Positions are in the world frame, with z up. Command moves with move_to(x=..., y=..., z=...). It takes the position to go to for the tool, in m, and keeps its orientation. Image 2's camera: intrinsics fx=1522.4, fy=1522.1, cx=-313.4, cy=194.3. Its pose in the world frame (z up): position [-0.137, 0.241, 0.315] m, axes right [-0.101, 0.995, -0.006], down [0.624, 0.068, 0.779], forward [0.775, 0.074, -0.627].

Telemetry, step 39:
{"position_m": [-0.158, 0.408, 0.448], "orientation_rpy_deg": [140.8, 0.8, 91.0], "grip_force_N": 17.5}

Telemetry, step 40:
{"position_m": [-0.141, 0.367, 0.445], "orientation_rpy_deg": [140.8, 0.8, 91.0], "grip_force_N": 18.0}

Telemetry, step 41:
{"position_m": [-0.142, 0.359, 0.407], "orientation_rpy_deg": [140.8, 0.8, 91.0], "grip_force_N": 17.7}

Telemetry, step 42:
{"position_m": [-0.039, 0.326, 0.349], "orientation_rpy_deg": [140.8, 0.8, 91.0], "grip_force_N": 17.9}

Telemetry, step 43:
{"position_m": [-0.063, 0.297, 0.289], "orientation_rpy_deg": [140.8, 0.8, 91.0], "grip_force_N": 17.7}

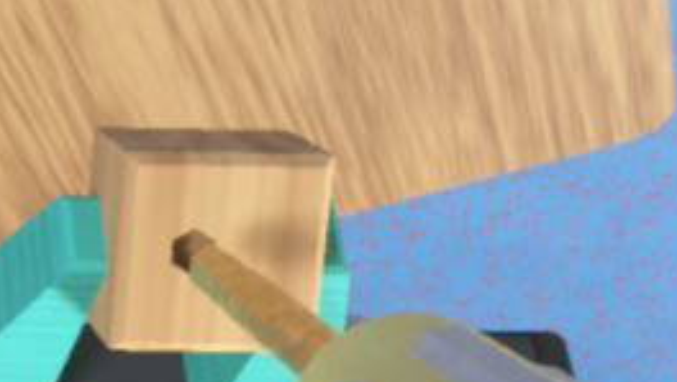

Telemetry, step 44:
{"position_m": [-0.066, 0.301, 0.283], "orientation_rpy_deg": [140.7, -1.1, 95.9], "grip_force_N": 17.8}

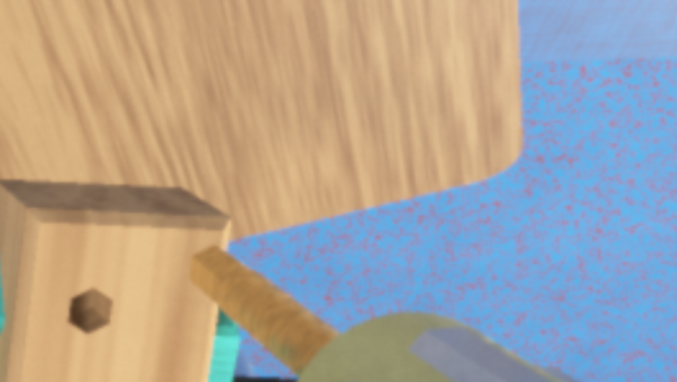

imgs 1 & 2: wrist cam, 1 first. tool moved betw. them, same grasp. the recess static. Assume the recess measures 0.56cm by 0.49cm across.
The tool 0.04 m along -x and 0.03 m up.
move_to(x=-0.106, y=0.301, z=0.313)
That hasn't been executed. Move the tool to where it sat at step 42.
move_to(x=-0.039, y=0.326, z=0.349)
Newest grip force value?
17.8 N
